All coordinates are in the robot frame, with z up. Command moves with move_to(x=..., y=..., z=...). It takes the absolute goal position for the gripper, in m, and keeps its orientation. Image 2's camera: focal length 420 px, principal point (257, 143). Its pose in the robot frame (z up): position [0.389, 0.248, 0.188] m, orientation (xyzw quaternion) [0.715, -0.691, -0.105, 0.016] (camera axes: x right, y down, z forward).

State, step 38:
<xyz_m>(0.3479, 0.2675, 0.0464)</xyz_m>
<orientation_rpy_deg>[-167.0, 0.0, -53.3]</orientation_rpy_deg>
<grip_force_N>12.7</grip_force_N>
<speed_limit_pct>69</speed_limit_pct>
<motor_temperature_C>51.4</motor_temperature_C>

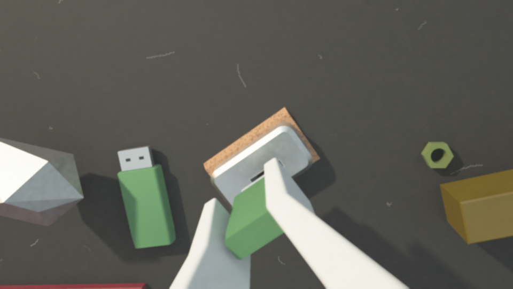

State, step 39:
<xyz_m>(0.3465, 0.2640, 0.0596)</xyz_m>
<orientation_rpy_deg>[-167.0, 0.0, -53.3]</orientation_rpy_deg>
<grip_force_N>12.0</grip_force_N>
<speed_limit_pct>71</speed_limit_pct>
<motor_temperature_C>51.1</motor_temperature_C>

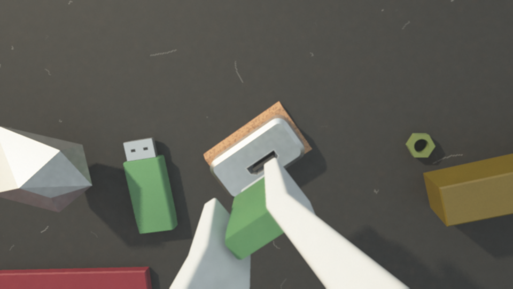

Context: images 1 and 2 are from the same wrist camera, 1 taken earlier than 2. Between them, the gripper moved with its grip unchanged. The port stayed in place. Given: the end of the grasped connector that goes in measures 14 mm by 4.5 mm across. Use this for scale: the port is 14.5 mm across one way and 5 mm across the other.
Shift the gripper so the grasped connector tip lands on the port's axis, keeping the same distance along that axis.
move_to(x=0.3465, y=0.2642, z=0.0596)
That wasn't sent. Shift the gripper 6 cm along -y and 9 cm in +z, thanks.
move_to(x=0.3465, y=0.2040, z=0.1496)
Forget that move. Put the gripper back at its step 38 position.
move_to(x=0.3479, y=0.2675, z=0.0464)
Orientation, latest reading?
[-167.0, 0.0, -53.3]
